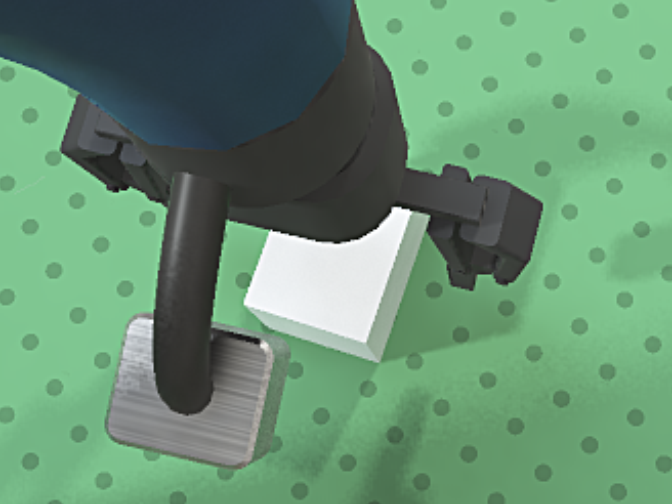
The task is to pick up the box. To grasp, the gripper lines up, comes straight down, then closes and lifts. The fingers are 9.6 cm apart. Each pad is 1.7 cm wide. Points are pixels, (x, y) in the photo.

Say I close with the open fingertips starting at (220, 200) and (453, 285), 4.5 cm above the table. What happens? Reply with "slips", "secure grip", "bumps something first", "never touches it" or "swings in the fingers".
secure grip
